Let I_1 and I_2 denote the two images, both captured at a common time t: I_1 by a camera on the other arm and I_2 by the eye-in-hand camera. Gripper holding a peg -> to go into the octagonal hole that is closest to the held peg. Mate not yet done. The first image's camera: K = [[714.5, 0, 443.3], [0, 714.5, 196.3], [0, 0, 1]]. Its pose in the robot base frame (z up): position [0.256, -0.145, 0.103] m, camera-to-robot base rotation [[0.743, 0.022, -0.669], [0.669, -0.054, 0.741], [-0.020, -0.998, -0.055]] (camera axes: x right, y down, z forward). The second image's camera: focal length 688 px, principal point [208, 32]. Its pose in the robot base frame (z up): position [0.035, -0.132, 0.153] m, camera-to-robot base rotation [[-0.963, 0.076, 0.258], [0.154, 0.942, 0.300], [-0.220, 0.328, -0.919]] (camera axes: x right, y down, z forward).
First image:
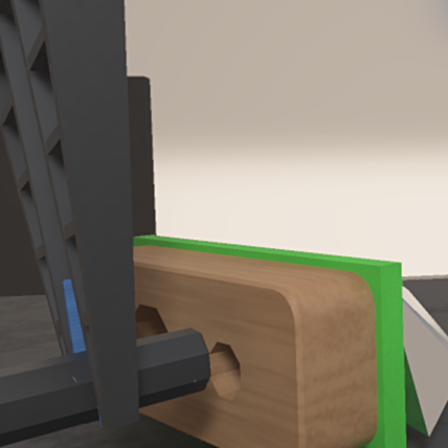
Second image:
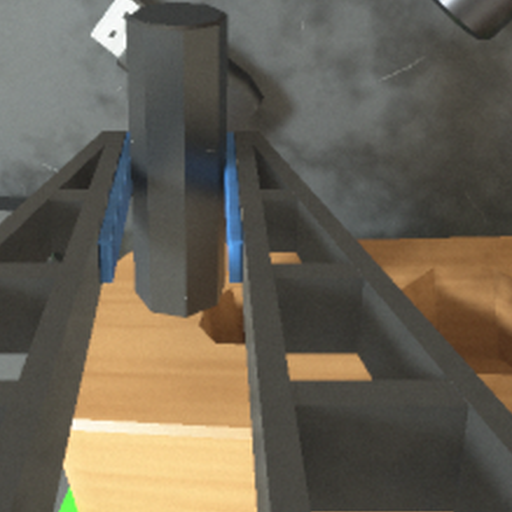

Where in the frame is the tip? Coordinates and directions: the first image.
[199, 358]
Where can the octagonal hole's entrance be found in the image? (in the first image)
[224, 370]
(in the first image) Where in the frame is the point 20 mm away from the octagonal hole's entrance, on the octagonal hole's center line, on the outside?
[159, 388]
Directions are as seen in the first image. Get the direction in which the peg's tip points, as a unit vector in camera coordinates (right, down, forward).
[0.77, -0.10, 0.63]
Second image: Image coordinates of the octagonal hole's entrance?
[240, 314]
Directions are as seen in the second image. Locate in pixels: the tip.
[180, 289]
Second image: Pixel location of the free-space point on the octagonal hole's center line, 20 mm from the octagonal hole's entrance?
[223, 230]
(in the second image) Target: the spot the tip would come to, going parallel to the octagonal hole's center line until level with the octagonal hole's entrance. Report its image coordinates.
[193, 342]
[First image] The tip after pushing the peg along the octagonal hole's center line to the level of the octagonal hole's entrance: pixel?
[239, 348]
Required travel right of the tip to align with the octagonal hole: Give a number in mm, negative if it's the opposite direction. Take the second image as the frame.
10.5
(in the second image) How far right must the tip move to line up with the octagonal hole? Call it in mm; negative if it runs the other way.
10.5
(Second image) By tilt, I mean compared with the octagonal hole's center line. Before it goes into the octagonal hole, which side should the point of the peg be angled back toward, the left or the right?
It should be angled back toward the right.
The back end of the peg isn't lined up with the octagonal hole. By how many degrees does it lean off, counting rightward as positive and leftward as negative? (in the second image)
+11°
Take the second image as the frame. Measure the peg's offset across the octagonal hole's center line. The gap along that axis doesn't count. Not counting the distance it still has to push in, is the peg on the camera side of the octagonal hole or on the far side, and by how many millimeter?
On the camera side, 4.6 mm.
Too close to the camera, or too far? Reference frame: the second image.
Too close.
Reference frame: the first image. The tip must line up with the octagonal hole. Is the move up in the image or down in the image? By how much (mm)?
down, 5.2 mm
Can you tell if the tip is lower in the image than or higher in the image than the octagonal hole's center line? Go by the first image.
higher
